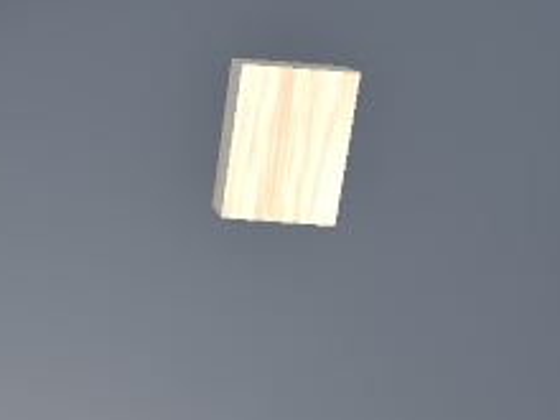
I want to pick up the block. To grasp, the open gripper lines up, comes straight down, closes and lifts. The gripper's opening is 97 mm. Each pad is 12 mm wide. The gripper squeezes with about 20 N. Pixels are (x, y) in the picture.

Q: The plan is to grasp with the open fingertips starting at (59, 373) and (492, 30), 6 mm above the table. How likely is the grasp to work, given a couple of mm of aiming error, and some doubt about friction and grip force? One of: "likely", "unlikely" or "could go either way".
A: could go either way
